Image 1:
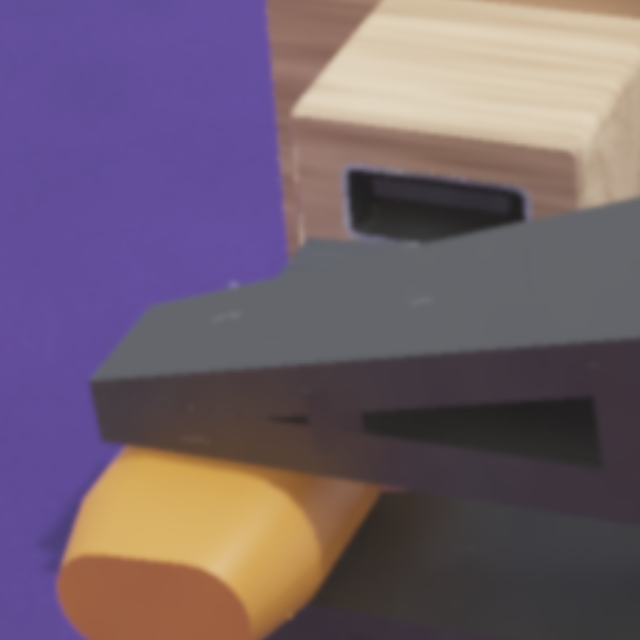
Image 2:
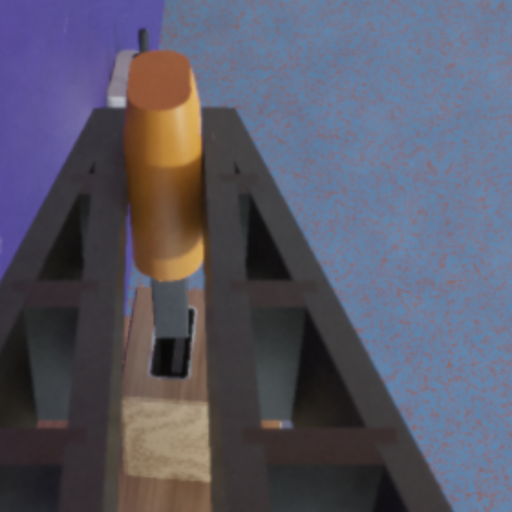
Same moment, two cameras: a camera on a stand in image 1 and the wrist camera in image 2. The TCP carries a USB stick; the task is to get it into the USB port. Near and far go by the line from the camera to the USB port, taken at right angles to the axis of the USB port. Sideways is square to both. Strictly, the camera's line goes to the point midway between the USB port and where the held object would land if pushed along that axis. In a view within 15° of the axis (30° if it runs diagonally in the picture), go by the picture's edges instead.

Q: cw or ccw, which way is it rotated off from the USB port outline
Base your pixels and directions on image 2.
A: ccw
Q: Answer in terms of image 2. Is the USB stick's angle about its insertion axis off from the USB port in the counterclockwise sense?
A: Yes.
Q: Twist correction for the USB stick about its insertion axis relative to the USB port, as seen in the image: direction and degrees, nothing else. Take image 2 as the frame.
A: clockwise 5.9°
